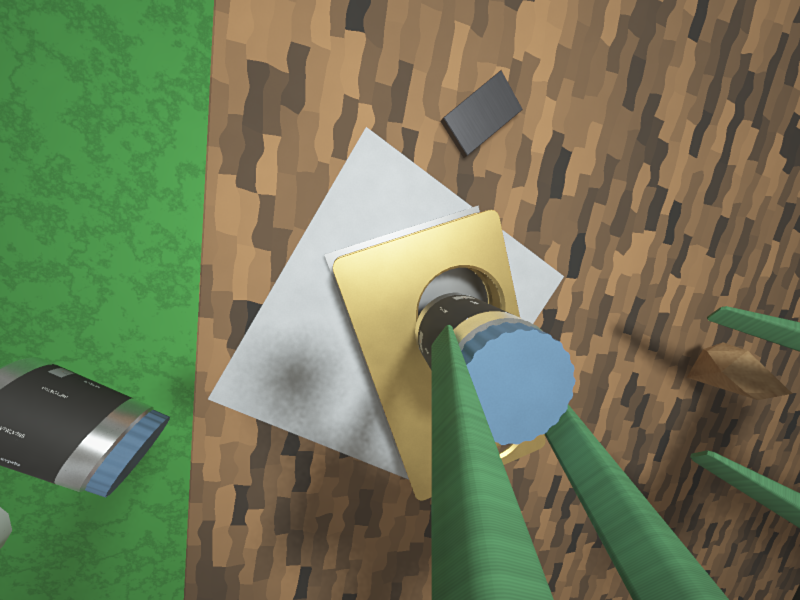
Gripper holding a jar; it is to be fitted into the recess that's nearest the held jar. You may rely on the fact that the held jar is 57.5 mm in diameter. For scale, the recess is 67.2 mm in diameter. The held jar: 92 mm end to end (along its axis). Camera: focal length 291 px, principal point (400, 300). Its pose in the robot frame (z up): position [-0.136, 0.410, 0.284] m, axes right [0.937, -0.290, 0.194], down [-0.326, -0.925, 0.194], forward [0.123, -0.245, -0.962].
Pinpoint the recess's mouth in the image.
(462, 312)
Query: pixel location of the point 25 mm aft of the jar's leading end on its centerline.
(464, 340)
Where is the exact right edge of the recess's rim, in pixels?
(503, 310)
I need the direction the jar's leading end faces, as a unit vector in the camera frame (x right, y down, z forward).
[-0.14, -0.18, 0.97]
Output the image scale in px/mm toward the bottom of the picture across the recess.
1.3
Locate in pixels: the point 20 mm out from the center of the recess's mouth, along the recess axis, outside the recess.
(473, 319)
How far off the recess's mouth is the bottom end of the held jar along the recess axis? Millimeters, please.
1.7 mm
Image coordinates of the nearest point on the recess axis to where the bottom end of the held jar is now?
(462, 313)
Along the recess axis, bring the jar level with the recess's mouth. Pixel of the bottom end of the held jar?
(451, 329)
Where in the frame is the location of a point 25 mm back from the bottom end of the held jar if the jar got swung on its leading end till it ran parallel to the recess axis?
(466, 341)
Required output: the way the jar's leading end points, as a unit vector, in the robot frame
[0.05, -0.03, -1.00]
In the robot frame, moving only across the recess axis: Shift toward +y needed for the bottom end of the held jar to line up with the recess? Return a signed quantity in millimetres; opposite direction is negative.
9.8
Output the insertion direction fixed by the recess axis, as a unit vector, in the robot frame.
[0.00, 0.00, -1.00]
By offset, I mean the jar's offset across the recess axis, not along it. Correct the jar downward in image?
No
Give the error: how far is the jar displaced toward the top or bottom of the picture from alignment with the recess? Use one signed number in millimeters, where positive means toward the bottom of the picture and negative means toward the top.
+12.7 mm
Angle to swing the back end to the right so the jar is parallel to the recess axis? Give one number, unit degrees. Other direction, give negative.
3
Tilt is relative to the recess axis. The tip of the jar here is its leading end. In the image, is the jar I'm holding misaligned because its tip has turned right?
Yes
